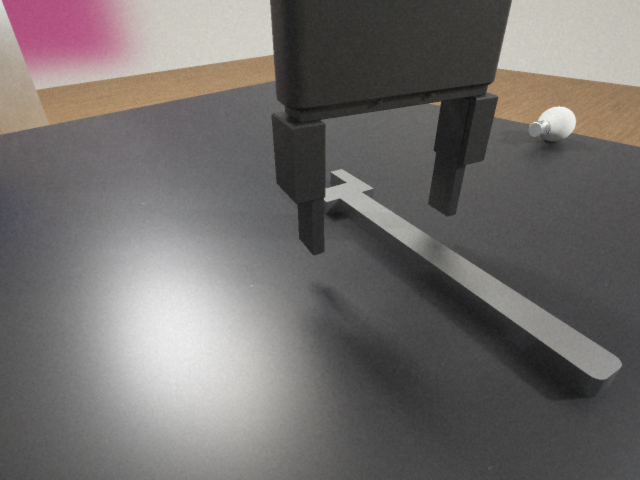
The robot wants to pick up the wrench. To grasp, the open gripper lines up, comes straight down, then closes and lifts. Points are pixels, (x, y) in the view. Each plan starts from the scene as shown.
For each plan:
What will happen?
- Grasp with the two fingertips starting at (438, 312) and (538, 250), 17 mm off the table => The fingers miss it, and close on air.
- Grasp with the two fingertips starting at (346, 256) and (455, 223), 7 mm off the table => It's held firmly, and lifts cleanly.
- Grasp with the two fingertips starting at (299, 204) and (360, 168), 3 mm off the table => It swings in the fingers, since they grip too far from its center of mass.
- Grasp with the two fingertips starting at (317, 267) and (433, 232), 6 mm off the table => It's held firmly, and lifts cleanly.
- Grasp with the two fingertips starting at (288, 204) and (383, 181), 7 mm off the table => It swings in the fingers, since they grip too far from its center of mass.
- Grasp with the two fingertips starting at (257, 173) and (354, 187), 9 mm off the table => A finger hits the wrench on the way in.
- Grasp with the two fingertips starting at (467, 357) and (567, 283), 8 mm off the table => It swings in the fingers, since they grip too far from its center of mass.
